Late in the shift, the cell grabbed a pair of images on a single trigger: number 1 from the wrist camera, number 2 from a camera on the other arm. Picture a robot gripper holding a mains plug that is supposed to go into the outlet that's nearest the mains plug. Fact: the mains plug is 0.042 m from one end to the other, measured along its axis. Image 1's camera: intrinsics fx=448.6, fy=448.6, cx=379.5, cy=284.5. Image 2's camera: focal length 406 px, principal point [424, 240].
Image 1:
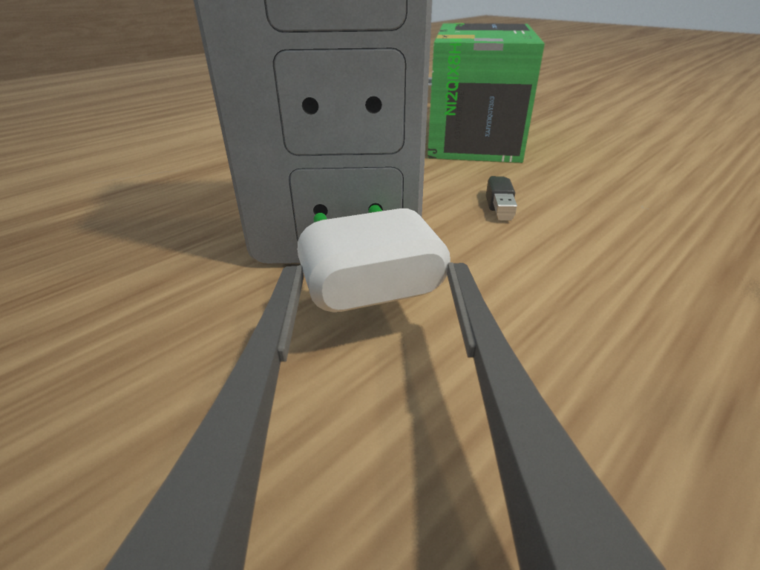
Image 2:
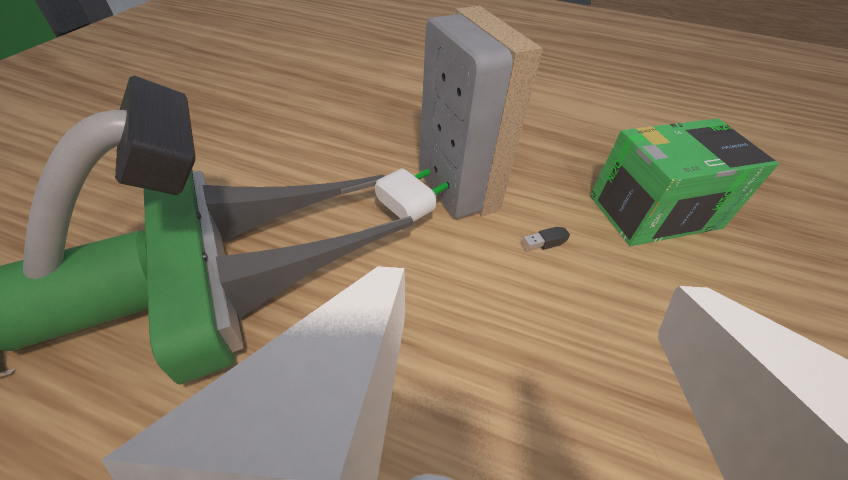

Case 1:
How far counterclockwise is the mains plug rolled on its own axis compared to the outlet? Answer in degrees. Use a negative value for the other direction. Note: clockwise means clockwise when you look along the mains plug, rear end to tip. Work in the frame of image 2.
0

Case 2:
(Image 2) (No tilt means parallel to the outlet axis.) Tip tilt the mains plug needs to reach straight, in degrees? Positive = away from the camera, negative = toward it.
-12°

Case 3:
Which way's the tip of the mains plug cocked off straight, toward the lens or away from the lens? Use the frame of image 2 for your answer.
Away

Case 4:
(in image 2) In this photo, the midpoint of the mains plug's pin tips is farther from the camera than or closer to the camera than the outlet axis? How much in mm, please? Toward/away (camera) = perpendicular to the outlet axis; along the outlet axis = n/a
0.0 mm
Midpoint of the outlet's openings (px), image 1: [348, 210]
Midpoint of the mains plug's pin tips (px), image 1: [347, 214]
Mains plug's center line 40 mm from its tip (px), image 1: [382, 276]
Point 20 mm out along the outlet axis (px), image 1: [345, 239]
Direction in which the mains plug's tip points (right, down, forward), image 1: [-0.30, -0.55, 0.78]
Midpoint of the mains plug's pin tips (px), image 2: [437, 177]
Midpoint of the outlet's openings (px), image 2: [441, 177]
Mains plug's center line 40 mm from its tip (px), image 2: [393, 201]
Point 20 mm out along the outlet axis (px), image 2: [416, 184]
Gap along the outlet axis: 3.3 mm
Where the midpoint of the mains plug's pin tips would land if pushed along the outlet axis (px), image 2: [441, 176]
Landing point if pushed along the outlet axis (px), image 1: [347, 209]

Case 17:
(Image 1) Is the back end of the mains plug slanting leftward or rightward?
It slants rightward.

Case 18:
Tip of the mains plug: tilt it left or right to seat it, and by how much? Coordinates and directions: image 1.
Right by 16°
